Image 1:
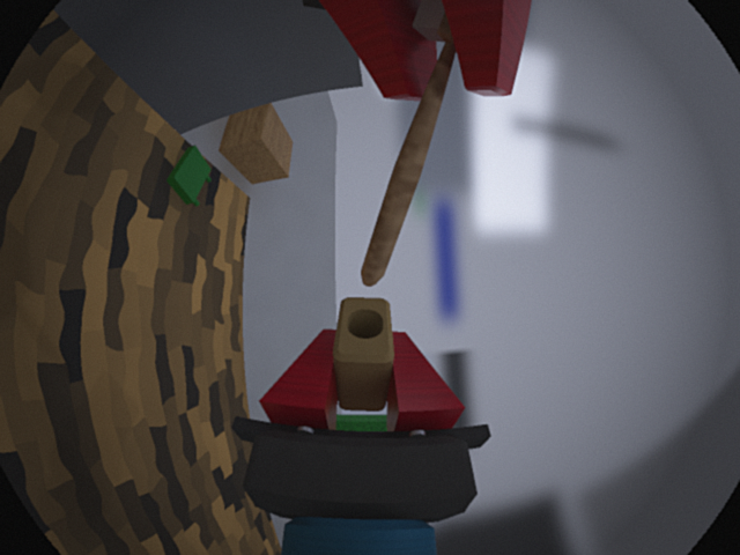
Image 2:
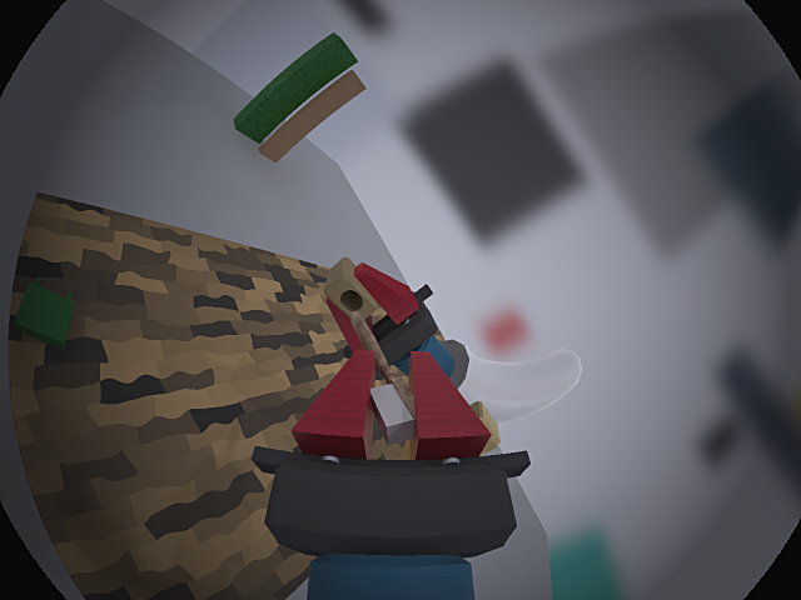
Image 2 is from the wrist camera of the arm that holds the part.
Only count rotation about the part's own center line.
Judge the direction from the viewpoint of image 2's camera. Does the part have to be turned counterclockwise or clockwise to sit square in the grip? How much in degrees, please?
3.4 degrees clockwise
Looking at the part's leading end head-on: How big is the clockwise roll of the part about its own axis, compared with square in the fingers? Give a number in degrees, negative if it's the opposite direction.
+3.4
